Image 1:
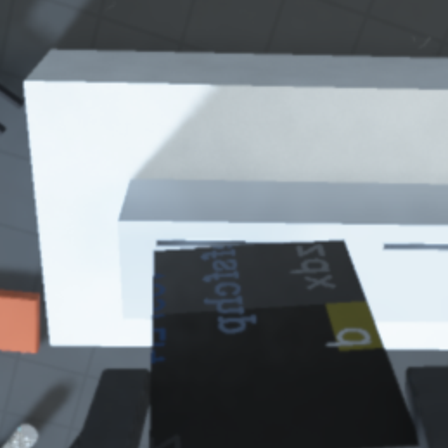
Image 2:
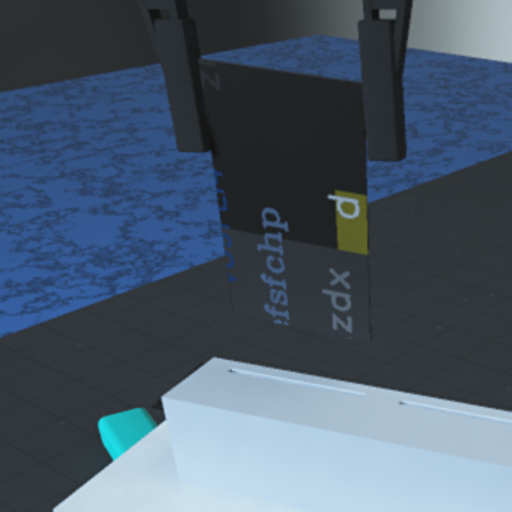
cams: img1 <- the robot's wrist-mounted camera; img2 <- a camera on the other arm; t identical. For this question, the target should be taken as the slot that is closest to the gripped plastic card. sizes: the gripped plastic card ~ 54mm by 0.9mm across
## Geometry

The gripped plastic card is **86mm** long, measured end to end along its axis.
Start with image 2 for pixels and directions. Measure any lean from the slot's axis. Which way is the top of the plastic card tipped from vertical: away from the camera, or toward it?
toward
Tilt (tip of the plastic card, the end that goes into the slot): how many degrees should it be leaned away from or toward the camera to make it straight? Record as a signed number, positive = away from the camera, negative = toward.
-5.3°
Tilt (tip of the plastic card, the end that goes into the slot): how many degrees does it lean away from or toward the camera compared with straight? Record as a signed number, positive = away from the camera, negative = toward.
5.3°
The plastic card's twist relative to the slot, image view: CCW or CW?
CCW
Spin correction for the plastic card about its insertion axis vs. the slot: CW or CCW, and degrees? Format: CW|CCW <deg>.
CW 2.7
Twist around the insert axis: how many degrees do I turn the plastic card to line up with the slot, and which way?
2.7°, clockwise
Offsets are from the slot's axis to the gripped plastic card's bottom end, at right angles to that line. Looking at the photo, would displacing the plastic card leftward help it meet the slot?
Yes
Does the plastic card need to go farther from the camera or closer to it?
Closer to the camera, by 6.8 mm.
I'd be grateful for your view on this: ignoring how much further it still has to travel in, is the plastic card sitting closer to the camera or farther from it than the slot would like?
farther
